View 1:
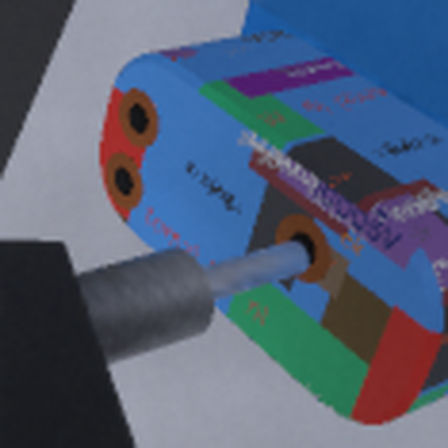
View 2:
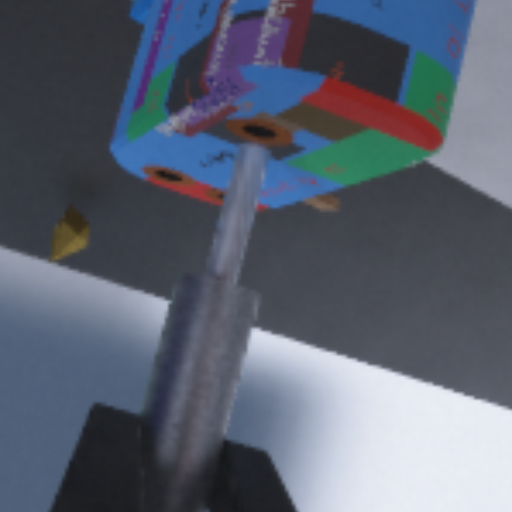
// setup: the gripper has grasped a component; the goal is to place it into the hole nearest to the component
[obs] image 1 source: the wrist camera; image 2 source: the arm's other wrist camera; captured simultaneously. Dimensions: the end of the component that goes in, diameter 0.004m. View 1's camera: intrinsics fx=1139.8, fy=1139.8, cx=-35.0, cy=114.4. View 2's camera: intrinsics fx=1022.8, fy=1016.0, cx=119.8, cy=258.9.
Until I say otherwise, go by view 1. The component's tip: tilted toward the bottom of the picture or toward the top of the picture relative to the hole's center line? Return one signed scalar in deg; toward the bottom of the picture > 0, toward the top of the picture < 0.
1
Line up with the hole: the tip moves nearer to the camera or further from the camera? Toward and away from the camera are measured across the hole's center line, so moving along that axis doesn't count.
Further
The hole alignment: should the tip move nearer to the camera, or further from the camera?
Further
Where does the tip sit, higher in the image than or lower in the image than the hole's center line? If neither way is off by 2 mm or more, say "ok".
ok
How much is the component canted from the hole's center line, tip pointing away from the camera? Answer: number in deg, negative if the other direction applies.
-2
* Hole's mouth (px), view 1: (302,248)
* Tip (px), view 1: (299,256)
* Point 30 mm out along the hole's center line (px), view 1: (111,311)
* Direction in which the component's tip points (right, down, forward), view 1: [0.87, -0.16, 0.47]
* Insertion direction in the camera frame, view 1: [0.85, -0.17, 0.50]
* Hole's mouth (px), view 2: (259,131)
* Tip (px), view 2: (255,145)
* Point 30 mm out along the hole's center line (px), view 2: (198,364)
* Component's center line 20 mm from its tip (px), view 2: (214,301)
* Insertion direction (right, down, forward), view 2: [0.27, -0.95, 0.18]
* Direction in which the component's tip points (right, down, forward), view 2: [0.26, -0.95, 0.14]
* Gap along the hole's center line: 2.4 mm
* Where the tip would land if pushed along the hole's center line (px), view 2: (260,127)
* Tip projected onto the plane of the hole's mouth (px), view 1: (313,251)
